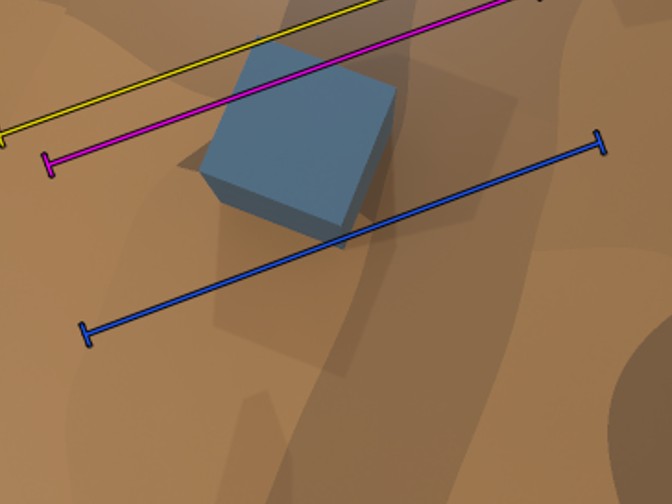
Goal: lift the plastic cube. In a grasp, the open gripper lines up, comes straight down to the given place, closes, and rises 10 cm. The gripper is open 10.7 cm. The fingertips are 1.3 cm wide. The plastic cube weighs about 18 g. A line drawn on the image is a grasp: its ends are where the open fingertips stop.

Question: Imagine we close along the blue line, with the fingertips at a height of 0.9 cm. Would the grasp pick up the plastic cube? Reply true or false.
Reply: false
